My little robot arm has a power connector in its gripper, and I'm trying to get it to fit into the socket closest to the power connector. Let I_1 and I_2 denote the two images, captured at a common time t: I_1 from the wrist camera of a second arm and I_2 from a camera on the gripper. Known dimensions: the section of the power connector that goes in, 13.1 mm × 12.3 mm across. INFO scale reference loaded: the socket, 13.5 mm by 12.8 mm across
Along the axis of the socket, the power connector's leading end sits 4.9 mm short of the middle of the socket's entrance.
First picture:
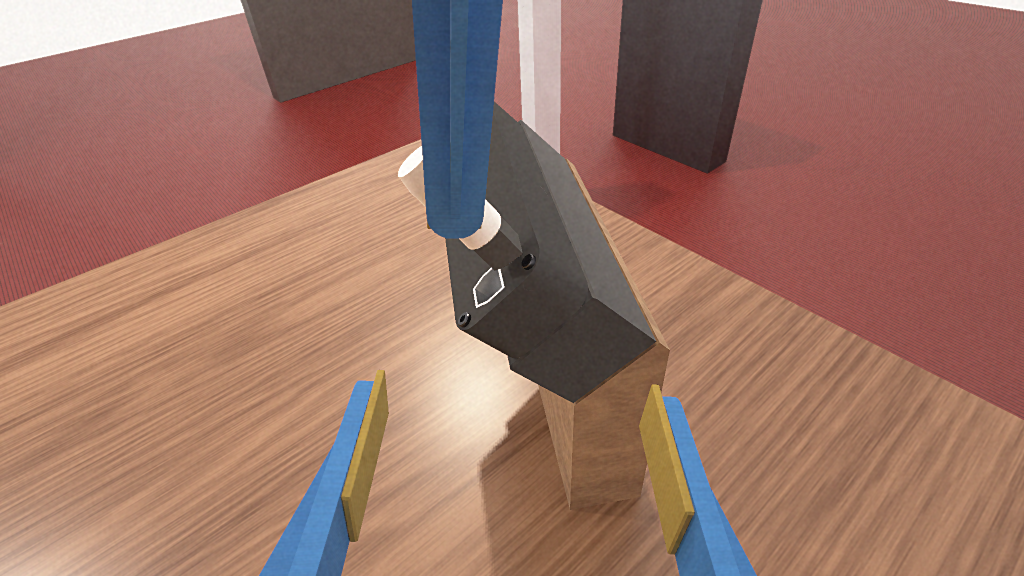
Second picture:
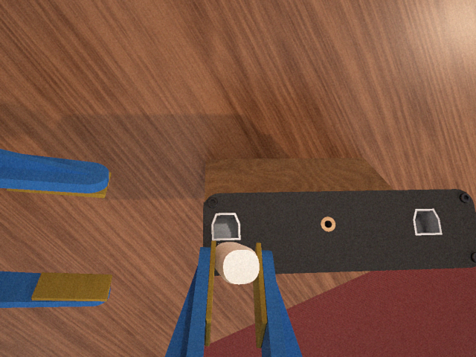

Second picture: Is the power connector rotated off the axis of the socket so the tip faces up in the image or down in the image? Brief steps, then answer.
Tip at [225, 255]
30 mm back along its center line: [234, 261]
If it were straight, that would be at [227, 252]
The difference has a component of 9.1 px down in the image
At about 2.33 px/mm, that's 9.1 / 2.33 = 3.9 mm
Its rear end leans asin(3.9 / 30) = 7° that way, so its tip points up in the image
Final answer: up
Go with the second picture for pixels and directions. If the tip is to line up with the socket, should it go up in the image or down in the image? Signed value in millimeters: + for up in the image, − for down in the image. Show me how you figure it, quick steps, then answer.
Tip at [225, 255], socket at [225, 226]
Gap along the axis ≈ 4.9 mm
Pushed straight in, it lands at [225, 255]
Its miss has a component of 28.9 px down in the image
Scale that way ≈ 1.86 px/mm
Offset = 28.9 / 1.86 = 15.5 mm
Final answer: 15.5
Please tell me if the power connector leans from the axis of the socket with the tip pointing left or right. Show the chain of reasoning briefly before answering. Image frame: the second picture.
Tip at [225, 255]
30 mm back along its center line: [234, 261]
If it were straight, that would be at [227, 252]
The difference has a component of 6.8 px right
At about 2.28 px/mm, that's 6.8 / 2.28 = 3.0 mm
Its rear end leans asin(3.0 / 30) = 6° that way, so its tip points left
Final answer: left
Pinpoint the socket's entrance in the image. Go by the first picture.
[487, 286]
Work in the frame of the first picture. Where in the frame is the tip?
[507, 254]
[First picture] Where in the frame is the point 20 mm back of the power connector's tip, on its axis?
[470, 217]
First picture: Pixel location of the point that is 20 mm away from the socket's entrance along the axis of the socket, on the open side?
[446, 260]
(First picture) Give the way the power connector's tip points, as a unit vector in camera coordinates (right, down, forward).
[0.61, 0.60, 0.52]
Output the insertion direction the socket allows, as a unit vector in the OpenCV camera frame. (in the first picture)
[0.70, 0.46, 0.55]
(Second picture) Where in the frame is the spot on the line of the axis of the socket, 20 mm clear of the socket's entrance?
[227, 221]
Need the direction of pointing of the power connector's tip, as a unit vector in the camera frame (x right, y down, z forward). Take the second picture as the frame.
[-0.16, 0.11, 0.98]
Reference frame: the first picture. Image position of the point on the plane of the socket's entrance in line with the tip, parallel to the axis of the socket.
[517, 260]
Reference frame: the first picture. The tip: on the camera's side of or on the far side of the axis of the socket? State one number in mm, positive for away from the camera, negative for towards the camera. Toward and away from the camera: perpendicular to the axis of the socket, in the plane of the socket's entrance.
-7.4
